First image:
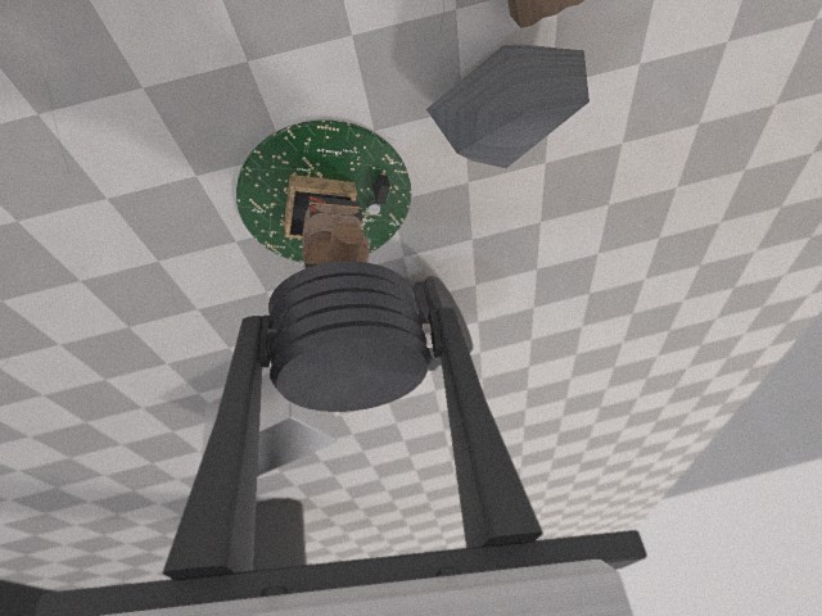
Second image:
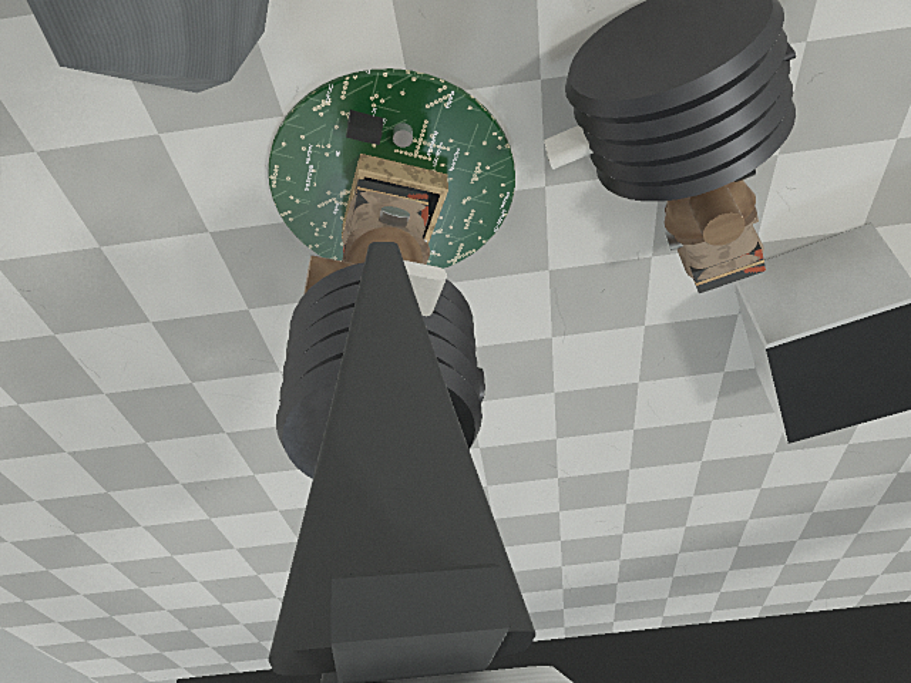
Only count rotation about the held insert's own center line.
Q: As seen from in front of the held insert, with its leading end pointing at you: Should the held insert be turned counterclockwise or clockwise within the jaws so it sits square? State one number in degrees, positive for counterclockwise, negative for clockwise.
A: -12.2
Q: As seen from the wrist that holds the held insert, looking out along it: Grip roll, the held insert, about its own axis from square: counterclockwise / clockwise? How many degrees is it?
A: clockwise, 12.2 degrees
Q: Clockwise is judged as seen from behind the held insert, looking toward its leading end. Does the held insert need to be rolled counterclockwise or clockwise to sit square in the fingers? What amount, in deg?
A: counterclockwise, 12.2 degrees
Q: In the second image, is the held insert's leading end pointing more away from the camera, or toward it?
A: away
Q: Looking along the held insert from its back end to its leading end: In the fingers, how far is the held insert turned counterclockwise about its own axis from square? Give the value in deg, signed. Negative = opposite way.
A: -12.2
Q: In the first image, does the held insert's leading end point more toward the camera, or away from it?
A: away
